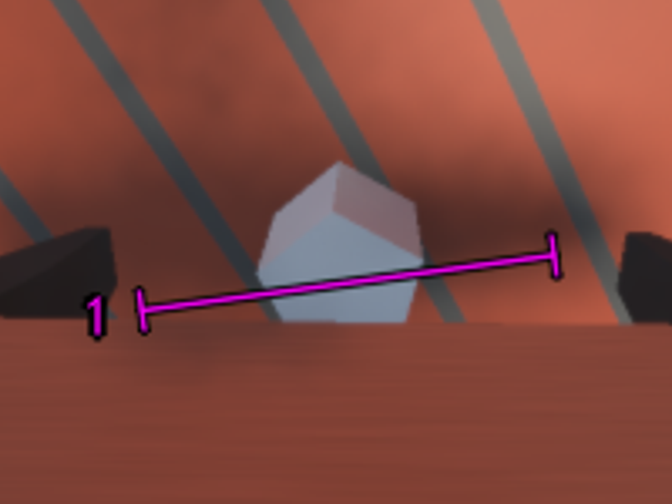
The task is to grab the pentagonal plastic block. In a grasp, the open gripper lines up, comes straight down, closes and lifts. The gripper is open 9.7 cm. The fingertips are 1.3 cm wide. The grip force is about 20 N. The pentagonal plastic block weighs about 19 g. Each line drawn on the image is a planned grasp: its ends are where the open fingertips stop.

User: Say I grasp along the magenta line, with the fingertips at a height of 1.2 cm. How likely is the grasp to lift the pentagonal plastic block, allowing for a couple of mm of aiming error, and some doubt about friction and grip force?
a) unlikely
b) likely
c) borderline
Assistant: b
